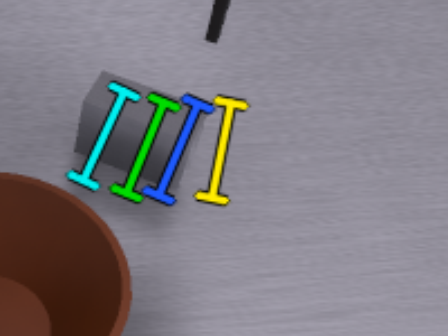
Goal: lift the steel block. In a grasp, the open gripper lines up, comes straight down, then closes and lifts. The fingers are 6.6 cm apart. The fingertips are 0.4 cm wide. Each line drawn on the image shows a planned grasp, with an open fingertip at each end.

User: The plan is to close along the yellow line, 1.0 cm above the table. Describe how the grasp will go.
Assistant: The fingers miss it, and close on air.
